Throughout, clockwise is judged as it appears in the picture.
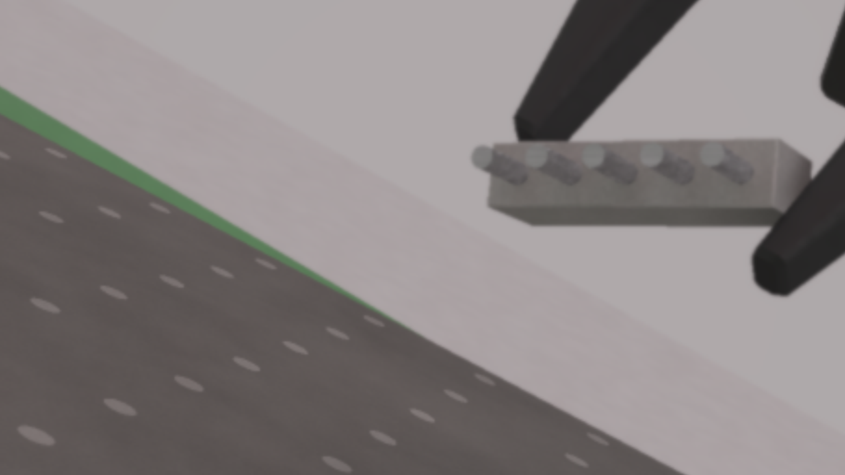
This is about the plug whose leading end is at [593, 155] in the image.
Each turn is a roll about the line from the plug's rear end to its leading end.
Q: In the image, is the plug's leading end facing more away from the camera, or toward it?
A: toward
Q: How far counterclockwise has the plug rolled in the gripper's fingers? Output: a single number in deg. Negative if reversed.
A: 26
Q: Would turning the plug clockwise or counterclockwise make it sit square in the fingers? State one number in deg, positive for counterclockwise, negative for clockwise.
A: -26
